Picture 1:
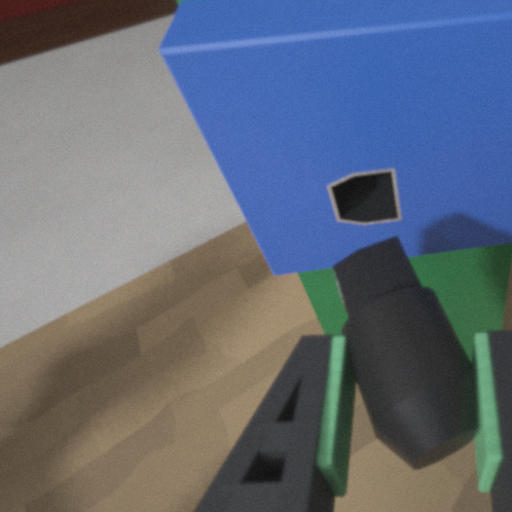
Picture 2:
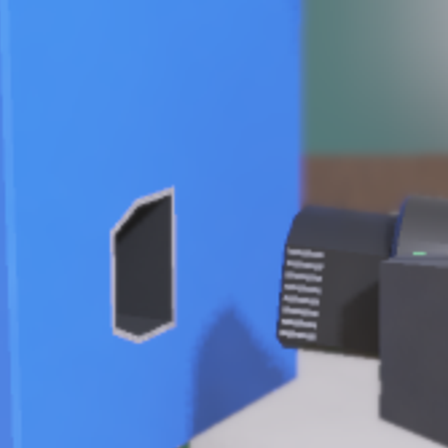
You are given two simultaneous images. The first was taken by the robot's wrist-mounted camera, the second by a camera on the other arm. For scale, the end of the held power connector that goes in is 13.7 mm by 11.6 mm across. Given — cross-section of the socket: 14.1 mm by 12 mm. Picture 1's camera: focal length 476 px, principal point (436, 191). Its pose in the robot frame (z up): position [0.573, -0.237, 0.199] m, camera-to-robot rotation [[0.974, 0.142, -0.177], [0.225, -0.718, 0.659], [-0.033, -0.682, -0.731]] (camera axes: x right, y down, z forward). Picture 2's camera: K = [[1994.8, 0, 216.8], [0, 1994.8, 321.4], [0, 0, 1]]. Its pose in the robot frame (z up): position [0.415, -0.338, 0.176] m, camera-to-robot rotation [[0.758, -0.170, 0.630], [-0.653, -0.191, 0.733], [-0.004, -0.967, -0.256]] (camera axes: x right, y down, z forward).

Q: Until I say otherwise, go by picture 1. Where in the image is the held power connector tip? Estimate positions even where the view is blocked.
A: (367, 267)
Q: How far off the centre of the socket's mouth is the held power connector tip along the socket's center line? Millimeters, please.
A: 17.0 mm
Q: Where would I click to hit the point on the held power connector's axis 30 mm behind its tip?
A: (440, 438)
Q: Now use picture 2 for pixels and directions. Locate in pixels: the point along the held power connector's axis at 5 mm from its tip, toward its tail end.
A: (337, 285)
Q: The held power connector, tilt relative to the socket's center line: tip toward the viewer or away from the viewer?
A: toward
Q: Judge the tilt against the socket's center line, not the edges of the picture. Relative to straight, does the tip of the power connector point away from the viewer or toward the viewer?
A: toward
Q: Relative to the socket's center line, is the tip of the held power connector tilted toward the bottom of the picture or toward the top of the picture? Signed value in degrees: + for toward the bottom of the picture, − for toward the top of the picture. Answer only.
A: -0.5
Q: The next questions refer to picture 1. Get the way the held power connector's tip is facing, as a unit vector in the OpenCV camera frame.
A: [-0.42, -0.71, 0.56]
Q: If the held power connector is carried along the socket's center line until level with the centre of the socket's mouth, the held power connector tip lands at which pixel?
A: (363, 197)
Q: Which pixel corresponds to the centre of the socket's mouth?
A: (365, 199)
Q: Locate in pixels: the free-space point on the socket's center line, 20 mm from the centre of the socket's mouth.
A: (370, 284)
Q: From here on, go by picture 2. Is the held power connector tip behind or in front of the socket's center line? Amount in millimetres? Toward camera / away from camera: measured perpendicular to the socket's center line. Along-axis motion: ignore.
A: in front, 0.5 mm
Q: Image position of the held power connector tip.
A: (288, 279)
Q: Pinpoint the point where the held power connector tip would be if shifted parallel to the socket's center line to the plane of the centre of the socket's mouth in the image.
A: (142, 262)
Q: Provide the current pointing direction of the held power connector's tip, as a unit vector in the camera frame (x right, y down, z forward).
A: [-0.98, -0.13, 0.17]
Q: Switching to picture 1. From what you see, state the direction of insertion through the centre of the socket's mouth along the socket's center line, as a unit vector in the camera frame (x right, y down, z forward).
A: [-0.14, -0.72, 0.68]
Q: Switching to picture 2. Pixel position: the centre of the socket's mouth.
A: (143, 269)
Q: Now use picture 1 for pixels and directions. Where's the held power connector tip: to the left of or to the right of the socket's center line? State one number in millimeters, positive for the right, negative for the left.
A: -0.4
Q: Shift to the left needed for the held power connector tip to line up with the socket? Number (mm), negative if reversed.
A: -0.4
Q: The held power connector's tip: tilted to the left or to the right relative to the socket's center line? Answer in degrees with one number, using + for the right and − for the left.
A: -17.0
